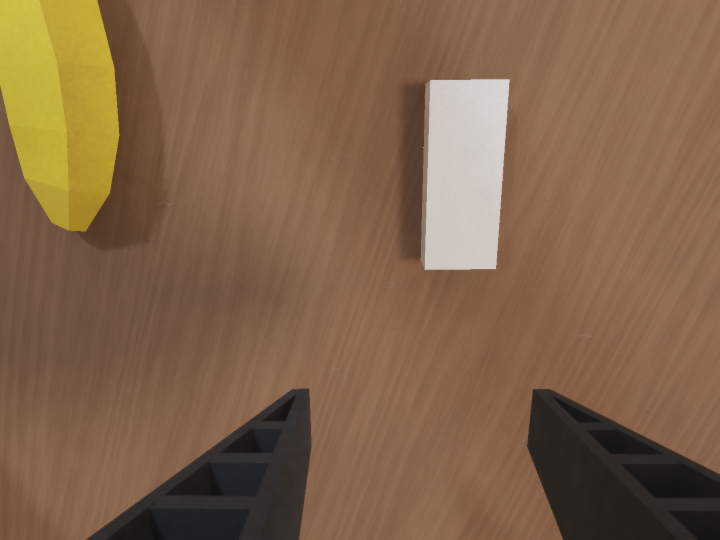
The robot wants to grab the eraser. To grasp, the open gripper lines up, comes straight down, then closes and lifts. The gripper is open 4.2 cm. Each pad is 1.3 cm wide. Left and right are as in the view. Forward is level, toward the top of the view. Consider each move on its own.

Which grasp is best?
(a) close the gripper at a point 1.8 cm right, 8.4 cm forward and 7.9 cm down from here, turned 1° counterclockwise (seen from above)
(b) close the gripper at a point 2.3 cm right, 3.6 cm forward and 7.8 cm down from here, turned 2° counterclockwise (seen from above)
(b)
